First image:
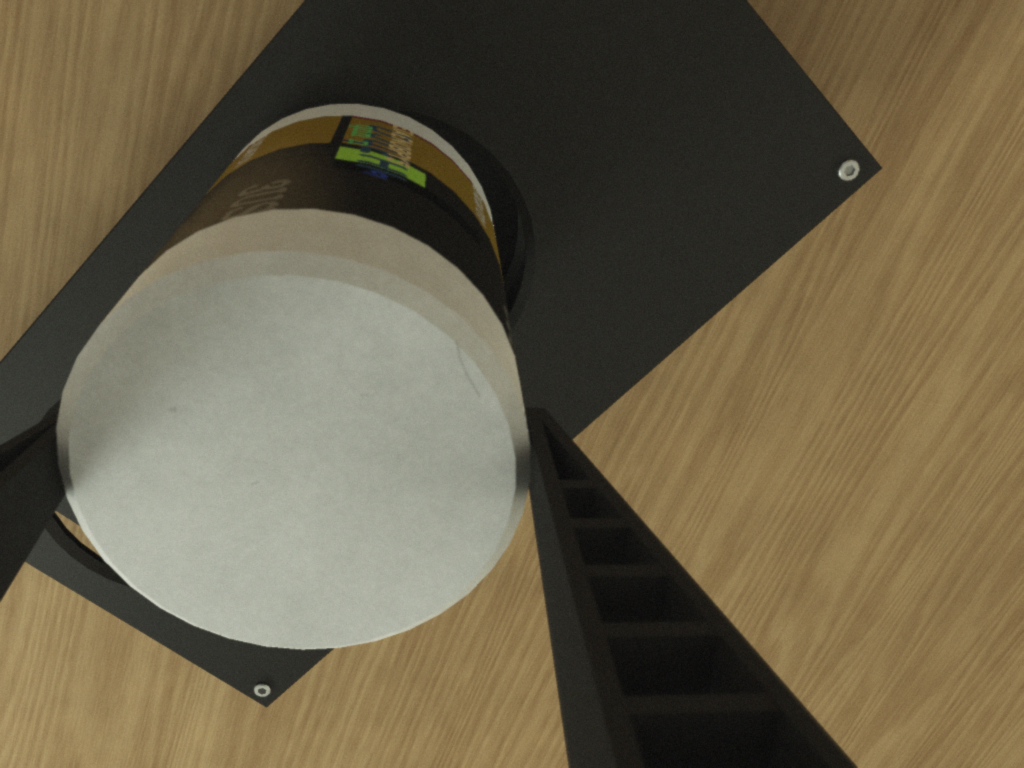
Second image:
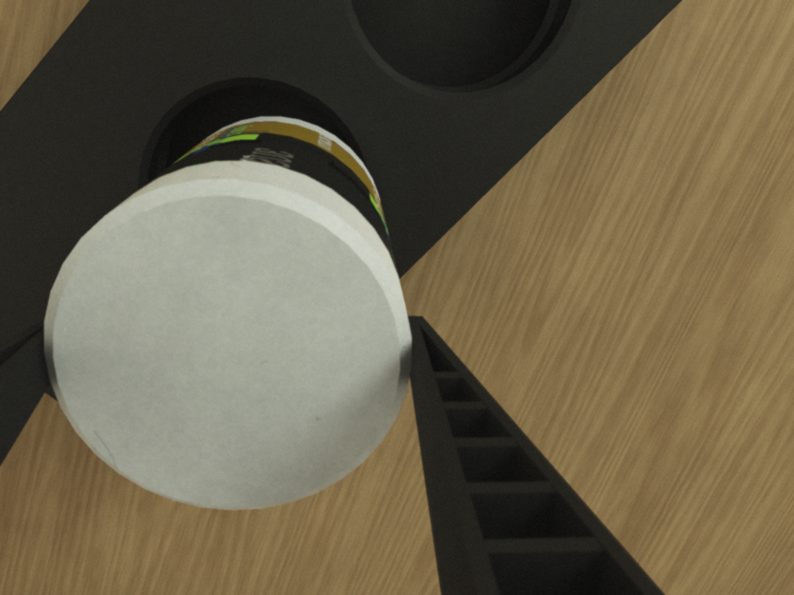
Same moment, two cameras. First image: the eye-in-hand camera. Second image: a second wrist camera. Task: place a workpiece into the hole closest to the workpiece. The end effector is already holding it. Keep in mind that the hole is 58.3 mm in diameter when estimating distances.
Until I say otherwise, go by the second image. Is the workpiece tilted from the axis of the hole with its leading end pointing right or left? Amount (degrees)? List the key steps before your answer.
Leading end at (277, 223)
50 mm back along its center line: (257, 283)
If it were straight, that would be at (257, 283)
The difference has a component of 0.0 px left
At about 5.02 px/mm, that's 0.0 / 5.02 = 0.0 mm
Its rear end leans asin(0.0 / 50) = 0° that way
=> 0°
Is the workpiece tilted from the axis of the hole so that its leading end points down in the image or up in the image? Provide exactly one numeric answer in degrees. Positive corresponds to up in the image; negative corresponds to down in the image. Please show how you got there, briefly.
Leading end at (277, 223)
50 mm back along its center line: (257, 283)
If it were straight, that would be at (257, 283)
The difference has a component of 0.0 px down in the image
At about 4.71 px/mm, that's 0.0 / 4.71 = 0.0 mm
Its rear end leans asin(0.0 / 50) = 0° that way
=> 0
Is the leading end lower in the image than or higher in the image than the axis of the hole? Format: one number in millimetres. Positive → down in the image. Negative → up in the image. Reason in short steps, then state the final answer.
Leading end at (277, 223), hole at (256, 196)
Gap along the axis ≈ 6.5 mm
Pushed straight in, it lands at (279, 217)
Its miss has a component of 20.8 px down in the image
Scale that way ≈ 3.61 px/mm
Offset = 20.8 / 3.61 = 5.8 mm
=> +5.8
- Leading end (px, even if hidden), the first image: (356, 243)
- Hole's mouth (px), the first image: (389, 259)
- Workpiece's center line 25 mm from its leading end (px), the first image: (345, 288)
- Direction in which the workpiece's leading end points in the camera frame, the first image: [-0.07, -0.45, 0.89]
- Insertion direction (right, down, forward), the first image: [-0.07, -0.45, 0.89]
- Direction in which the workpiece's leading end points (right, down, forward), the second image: [-0.07, -0.34, 0.94]
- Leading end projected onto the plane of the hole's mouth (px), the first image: (359, 233)
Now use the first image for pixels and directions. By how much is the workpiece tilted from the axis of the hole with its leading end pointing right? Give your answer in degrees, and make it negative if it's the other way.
0
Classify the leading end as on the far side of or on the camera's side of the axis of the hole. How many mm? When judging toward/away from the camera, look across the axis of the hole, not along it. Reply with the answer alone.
4.2 mm to the camera's side
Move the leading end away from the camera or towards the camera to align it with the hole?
Away
